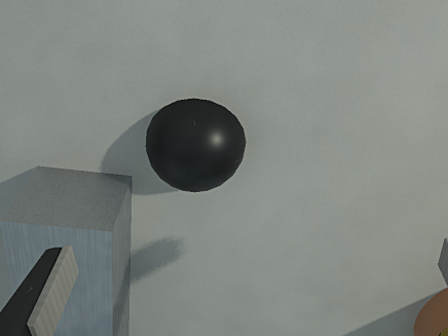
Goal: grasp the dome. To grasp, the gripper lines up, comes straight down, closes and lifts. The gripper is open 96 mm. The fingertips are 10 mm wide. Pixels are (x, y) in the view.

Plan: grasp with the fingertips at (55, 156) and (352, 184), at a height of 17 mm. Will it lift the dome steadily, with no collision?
No.
